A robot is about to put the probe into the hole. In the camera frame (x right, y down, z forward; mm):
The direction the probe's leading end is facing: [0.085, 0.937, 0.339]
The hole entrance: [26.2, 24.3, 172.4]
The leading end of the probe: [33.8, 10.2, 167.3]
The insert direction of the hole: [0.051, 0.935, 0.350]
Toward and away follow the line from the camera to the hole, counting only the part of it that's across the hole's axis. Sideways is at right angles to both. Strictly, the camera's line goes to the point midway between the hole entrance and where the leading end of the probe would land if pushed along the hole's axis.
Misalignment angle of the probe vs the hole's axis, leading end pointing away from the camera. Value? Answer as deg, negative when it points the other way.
-0.3

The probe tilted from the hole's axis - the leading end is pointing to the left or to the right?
Right

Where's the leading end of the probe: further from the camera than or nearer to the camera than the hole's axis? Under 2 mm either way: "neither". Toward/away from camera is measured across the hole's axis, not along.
neither

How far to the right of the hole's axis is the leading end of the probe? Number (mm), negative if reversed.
8.3
